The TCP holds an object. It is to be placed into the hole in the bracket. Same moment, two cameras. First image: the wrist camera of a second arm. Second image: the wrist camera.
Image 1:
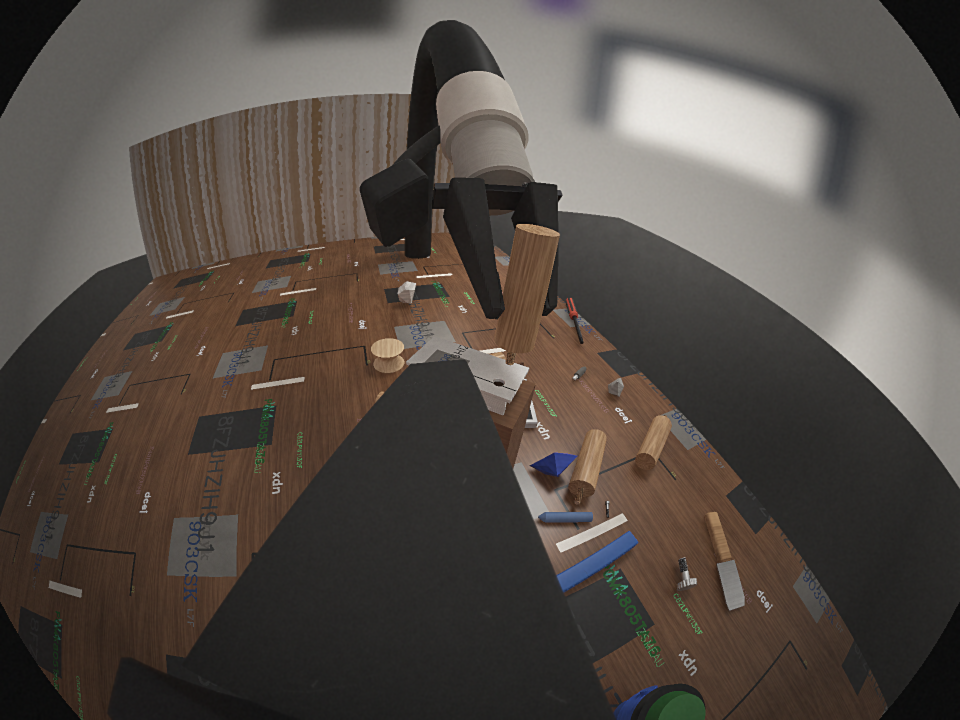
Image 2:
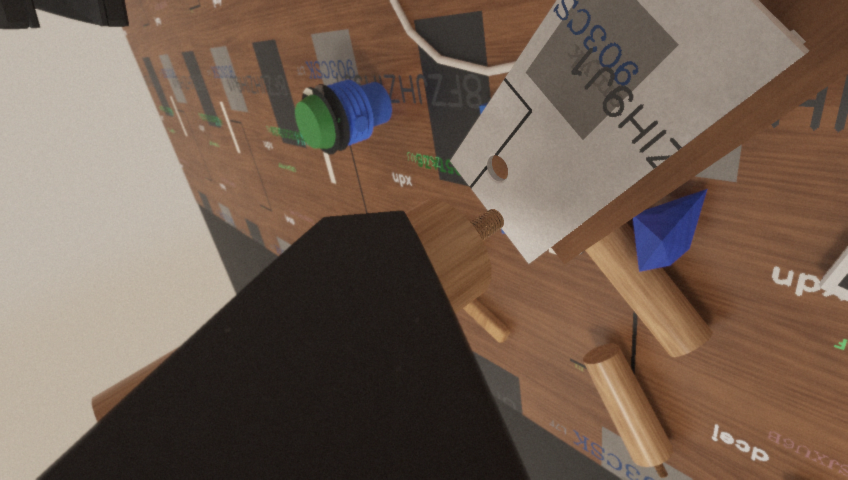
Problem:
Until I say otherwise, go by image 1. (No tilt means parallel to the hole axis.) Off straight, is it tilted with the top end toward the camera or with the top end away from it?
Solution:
Top away
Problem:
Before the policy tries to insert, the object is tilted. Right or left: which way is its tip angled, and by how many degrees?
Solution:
Left, 3 degrees
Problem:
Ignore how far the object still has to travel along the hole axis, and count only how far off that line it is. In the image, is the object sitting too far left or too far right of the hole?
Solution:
Right
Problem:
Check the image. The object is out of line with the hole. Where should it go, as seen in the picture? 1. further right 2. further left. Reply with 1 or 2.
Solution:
2
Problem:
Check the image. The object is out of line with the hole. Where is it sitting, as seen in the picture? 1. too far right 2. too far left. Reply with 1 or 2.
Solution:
1
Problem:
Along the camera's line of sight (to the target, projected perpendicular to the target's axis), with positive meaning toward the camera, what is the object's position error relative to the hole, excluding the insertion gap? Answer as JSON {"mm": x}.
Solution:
{"mm": -10.6}
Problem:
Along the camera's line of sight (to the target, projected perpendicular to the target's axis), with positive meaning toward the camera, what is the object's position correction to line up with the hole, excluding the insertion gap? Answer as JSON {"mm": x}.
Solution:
{"mm": 10.6}
